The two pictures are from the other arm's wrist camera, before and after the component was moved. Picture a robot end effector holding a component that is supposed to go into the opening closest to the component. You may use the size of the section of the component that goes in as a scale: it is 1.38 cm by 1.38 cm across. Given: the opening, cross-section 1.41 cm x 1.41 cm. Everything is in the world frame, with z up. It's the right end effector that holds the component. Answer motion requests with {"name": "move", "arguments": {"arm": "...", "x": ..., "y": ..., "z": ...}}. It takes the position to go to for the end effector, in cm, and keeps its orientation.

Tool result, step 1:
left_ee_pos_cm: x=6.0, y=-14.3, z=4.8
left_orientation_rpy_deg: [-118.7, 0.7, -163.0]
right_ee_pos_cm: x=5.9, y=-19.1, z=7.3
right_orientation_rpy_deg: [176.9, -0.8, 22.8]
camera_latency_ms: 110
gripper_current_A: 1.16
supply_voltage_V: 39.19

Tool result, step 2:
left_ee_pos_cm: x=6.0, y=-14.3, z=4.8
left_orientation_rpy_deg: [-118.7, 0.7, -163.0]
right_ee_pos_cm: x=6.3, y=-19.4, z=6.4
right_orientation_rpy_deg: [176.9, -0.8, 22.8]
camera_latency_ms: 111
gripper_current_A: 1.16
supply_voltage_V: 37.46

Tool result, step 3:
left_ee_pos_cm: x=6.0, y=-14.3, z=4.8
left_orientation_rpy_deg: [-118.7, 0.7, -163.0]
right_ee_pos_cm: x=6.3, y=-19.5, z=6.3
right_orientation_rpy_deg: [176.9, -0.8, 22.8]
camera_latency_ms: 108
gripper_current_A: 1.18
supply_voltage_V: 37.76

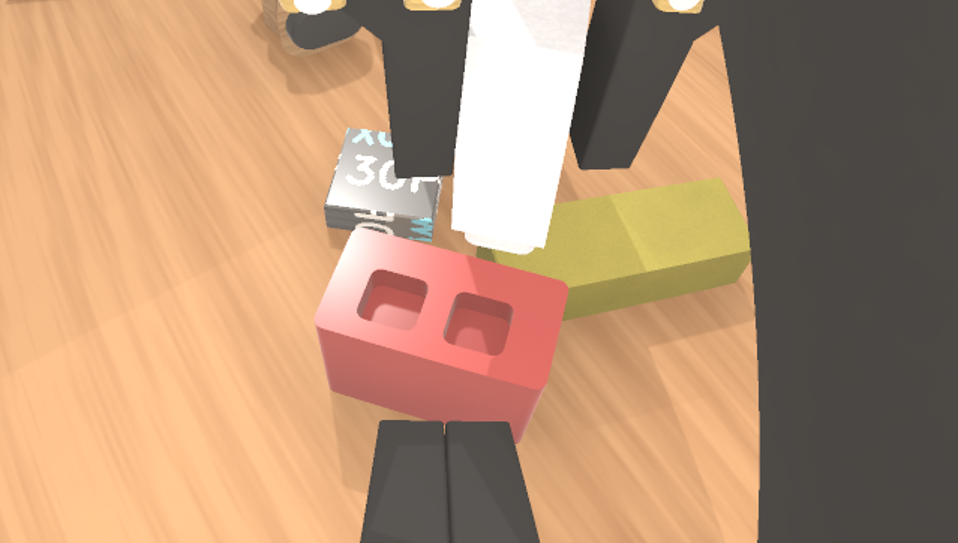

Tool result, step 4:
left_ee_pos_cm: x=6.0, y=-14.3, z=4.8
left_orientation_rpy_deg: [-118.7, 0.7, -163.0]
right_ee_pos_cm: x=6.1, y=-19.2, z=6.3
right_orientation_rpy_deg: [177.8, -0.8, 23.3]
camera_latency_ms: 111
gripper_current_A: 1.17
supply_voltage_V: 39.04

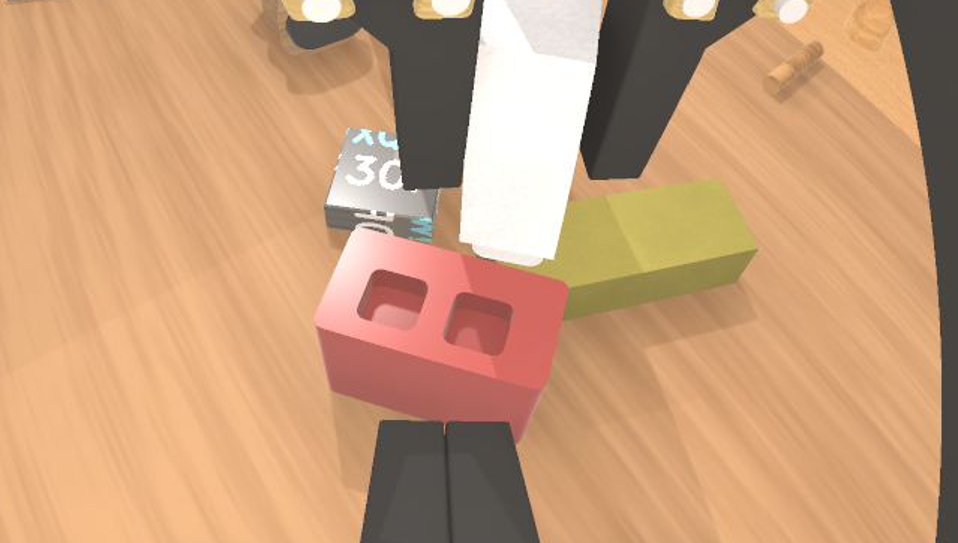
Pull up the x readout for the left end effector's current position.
6.0 cm

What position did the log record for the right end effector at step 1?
x=5.9, y=-19.1, z=7.3

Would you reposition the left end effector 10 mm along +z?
{"name": "move", "arguments": {"arm": "left", "x": 6.0, "y": -14.3, "z": 5.8}}

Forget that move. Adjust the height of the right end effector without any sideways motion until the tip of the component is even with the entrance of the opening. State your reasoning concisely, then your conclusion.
Now at x=6.1, y=-19.2, z=6.3
Move by x=0.0, y=0.0, z=-3.0
x: 6.1 + 0.0 = 6.1
y: -19.2 + 0.0 = -19.2
z: 6.3 - 3.0 = 3.3
So: {"name": "move", "arguments": {"arm": "right", "x": 6.1, "y": -19.2, "z": 3.3}}

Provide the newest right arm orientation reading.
[177.8, -0.8, 23.3]
